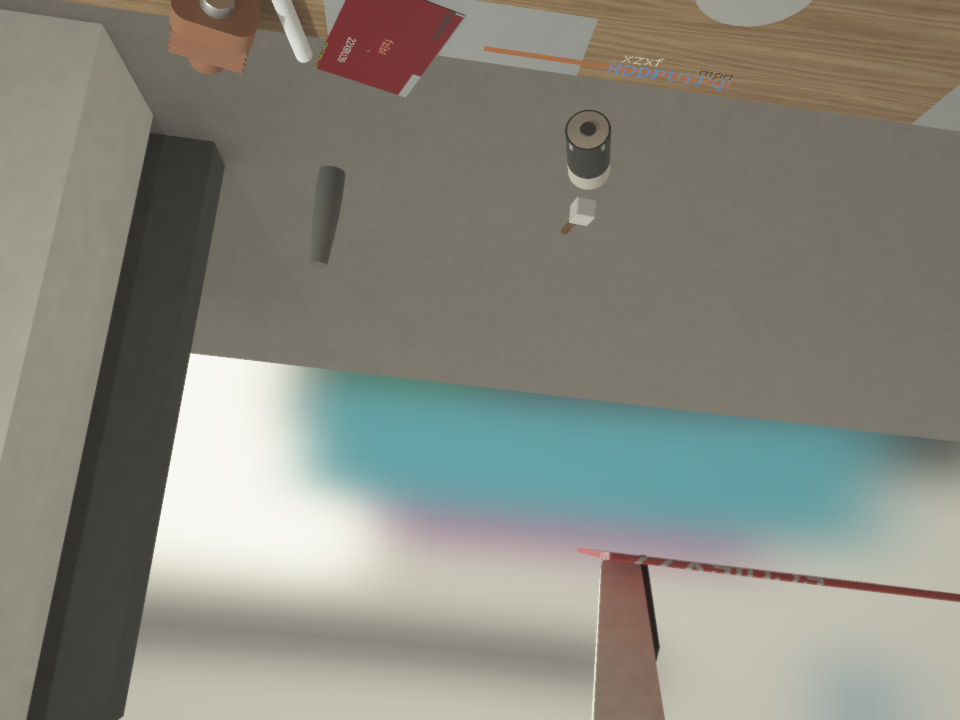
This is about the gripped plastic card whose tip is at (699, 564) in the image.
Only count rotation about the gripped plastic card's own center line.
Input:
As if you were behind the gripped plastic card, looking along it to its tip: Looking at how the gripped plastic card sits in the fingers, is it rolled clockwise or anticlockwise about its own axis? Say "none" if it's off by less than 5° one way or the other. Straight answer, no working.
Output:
Clockwise
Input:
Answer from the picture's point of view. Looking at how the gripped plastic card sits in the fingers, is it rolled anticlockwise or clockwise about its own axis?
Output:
Clockwise
